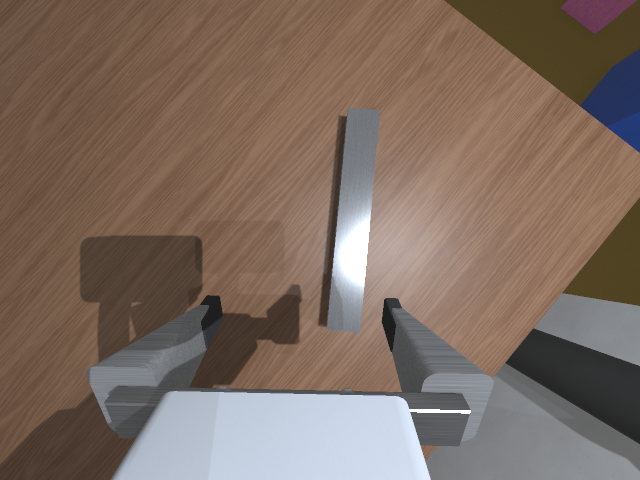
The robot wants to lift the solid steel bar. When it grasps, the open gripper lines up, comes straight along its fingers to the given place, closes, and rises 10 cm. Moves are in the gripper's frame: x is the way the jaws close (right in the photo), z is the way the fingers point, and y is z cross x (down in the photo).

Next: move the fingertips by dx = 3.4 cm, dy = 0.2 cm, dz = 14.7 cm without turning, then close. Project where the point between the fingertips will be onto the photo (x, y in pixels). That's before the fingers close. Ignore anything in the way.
(347, 220)

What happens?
It's held firmly, and lifts cleanly.

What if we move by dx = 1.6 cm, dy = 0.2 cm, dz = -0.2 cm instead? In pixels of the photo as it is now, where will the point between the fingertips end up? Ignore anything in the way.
(334, 316)

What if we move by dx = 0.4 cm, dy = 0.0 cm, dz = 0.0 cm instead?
(310, 309)

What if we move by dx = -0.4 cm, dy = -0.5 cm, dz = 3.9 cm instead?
(301, 262)

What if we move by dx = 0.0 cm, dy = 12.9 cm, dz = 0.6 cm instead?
(306, 460)
